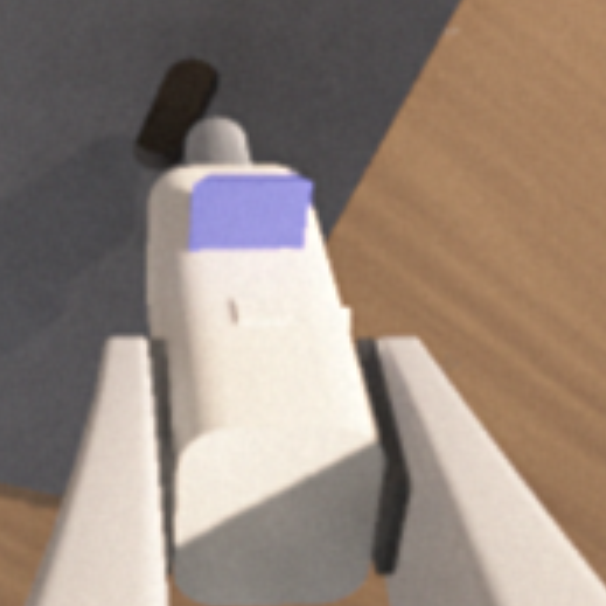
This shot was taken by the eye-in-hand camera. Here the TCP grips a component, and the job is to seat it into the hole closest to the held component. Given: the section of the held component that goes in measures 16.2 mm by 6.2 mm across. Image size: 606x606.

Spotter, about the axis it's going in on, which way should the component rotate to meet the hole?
Clockwise

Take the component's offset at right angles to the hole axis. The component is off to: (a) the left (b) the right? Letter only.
b

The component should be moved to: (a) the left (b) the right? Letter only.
a

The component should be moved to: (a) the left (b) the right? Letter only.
a

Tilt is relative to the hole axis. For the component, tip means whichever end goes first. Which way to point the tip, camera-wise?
Toward the camera.

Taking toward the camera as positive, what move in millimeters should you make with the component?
1.8 mm

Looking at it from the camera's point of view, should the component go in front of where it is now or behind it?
front

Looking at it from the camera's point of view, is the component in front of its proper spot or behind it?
behind
